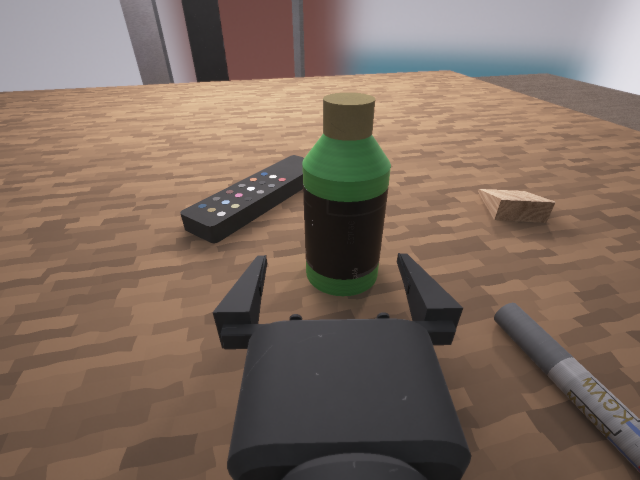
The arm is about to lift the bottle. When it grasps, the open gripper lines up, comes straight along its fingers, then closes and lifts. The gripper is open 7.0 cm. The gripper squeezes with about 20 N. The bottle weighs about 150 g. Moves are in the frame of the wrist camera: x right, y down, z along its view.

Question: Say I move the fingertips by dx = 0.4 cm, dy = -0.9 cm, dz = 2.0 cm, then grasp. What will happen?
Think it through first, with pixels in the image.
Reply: Open fingertips: (278, 242) and (395, 241)
Their height above the table: 4.7 cm
Way in: clear.
Between the pads: nothing. They close 0.2 cm short of it.
Answer: The fingers miss it, and close on air.

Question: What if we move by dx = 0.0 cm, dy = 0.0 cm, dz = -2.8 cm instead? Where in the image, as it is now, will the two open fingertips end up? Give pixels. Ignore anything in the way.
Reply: (257, 262) and (410, 260)

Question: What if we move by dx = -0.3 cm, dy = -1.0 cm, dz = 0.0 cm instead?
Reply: (262, 239) and (392, 238)

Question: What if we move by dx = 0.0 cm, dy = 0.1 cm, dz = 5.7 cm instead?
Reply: (279, 255) and (378, 254)

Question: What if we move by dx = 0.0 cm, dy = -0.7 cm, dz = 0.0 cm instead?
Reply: (267, 246) and (396, 244)
